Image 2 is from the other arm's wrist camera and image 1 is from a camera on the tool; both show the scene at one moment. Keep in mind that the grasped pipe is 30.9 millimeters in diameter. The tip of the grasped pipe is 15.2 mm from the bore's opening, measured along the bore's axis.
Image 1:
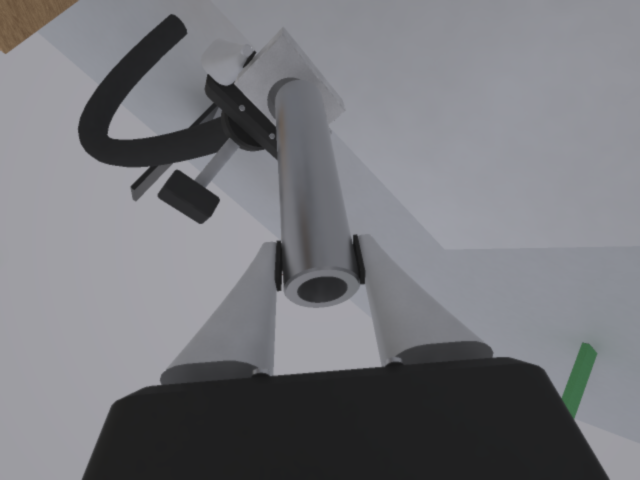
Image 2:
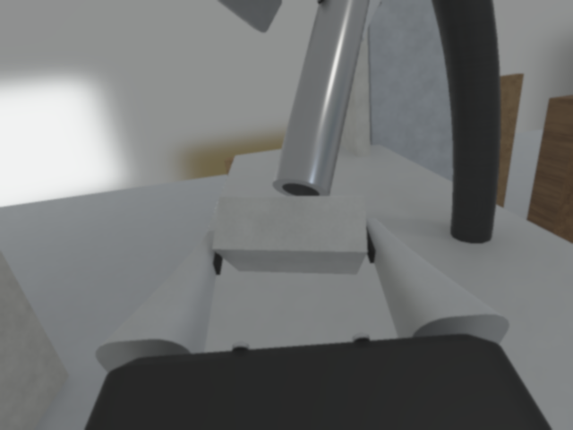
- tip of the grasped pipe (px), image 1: (299, 103)
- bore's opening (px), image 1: (291, 102)
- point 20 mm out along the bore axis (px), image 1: (291, 113)
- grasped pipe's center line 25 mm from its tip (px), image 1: (302, 125)
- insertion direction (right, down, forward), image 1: [-0.06, -0.63, 0.77]
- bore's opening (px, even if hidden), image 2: (298, 212)
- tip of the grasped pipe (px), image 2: (300, 191)
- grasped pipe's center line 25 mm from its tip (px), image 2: (310, 149)
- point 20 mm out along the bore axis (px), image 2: (299, 176)
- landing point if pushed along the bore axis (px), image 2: (299, 217)
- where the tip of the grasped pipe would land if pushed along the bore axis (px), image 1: (298, 95)
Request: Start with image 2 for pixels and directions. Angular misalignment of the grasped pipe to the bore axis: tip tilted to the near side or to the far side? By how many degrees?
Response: far side, 7 degrees
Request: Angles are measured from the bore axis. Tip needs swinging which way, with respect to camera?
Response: Toward the camera.
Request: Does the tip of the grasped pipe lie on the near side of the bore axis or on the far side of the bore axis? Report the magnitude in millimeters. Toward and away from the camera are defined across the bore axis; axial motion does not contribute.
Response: far side, 7.0 mm
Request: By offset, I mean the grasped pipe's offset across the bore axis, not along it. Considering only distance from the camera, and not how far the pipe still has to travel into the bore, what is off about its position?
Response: It is too far from the camera
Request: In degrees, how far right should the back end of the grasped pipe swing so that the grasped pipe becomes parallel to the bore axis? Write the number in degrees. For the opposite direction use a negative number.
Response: -10
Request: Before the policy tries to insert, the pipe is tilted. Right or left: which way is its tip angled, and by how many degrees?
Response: Left, 10 degrees
